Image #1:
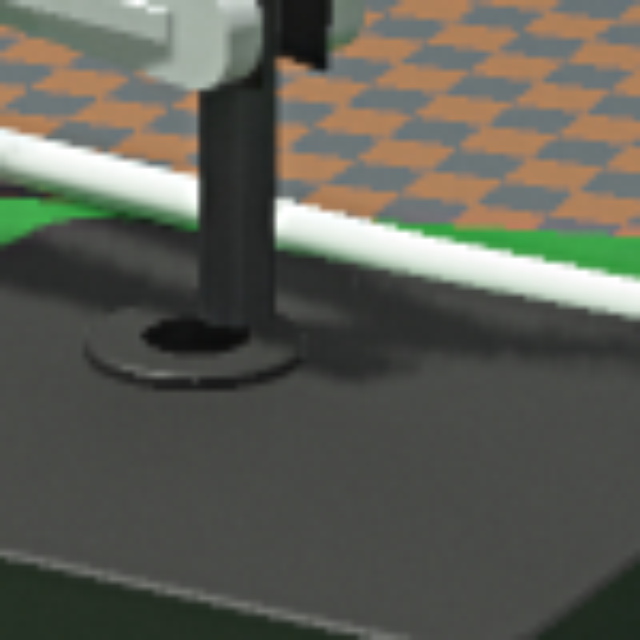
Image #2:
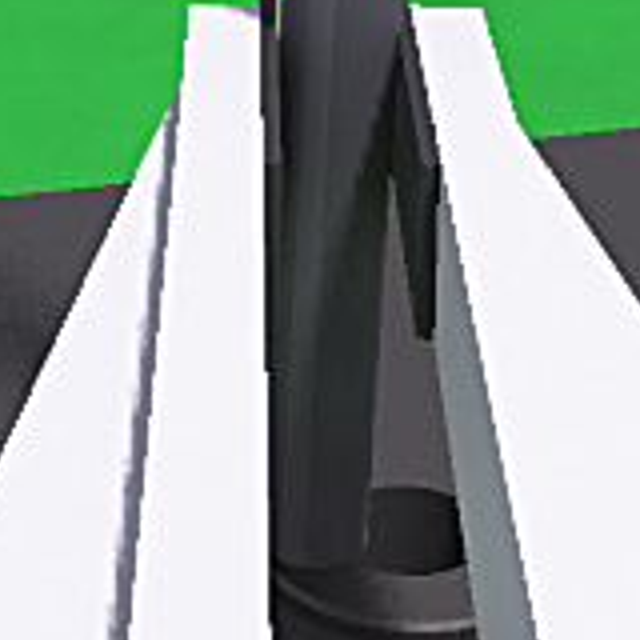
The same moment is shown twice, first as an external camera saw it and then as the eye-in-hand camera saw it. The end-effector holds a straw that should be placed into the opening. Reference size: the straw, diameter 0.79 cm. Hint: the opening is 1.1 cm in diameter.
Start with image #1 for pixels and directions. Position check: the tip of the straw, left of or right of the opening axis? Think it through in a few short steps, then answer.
Tip at (235, 312), opening at (196, 336)
Gap along the axis ≈ 0.3 mm
Pushed straight in, it lands at (235, 315)
Its miss has a component of 39.2 px right
Scale that way ≈ 9.97 px/mm
Offset = 39.2 / 9.97 = 3.9 mm
Answer: right

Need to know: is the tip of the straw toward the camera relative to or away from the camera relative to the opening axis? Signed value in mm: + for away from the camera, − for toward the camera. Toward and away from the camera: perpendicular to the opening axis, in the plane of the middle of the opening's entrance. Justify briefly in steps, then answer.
Image #1: tip at (235, 312), opening at (196, 336)
Image #2: tip at (310, 535), opening at (408, 529)
Let g be the gap along the axis, d the offset away from image #1's camera, and s the offset to the right in image #1
s ≈ 3.9 mm
In image #1 it looks 2.4 mm out along the axis: 0.94 g + 0.34 d = 2.4
In image #2 it looks -0.8 mm out along the axis: 0.83 g - 0.42 d + 0.36 s = -0.8
Solving: g = 0.4 mm, d = 6.0 mm
Answer: 6.0

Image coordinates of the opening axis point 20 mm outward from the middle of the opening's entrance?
(199, 145)

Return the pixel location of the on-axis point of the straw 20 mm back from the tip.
(238, 127)

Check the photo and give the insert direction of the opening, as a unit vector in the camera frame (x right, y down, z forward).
[-0.04, 0.98, 0.20]

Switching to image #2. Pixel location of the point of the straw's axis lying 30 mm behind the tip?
(333, 142)

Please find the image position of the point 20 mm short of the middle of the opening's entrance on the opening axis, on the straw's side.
(417, 278)

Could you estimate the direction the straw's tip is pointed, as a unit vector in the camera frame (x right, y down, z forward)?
[-0.04, 0.95, 0.30]

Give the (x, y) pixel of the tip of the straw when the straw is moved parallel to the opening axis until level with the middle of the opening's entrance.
(310, 539)
